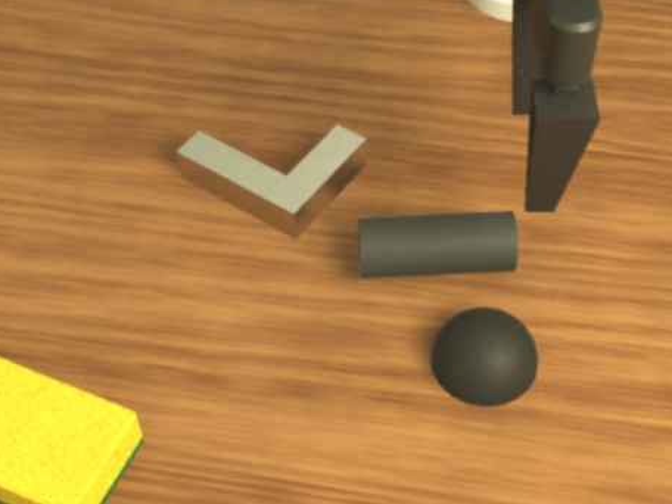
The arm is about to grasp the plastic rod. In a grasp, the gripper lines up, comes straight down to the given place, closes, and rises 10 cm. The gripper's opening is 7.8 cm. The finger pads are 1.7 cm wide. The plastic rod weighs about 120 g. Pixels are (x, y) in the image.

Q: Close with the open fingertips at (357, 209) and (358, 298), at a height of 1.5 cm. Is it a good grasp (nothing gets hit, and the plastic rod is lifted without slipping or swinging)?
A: Yes
